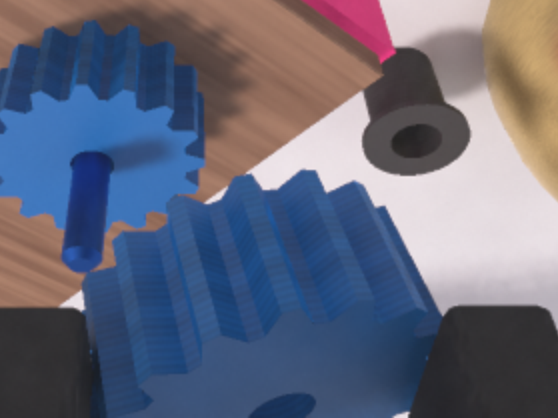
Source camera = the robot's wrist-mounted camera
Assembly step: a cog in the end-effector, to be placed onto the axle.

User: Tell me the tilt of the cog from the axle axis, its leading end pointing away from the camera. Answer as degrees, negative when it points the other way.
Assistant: 1

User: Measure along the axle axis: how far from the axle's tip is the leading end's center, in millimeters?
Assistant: 14.3 mm

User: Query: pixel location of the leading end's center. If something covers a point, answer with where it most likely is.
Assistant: (239, 279)

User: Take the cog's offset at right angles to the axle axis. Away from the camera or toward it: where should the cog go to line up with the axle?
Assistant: Away from it

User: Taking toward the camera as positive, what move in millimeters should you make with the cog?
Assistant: -20.8 mm

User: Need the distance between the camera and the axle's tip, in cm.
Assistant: 11.5 cm

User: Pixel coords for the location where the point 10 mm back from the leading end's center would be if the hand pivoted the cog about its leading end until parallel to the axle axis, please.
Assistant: (245, 379)

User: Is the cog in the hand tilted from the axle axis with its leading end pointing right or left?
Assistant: Left

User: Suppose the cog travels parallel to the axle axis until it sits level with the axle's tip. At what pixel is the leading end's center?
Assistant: (232, 166)

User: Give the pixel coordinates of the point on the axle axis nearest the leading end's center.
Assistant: (68, 377)

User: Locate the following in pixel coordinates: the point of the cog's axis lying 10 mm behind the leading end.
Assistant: (269, 376)

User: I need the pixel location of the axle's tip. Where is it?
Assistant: (81, 265)

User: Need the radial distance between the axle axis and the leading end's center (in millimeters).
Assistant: 27.7 mm
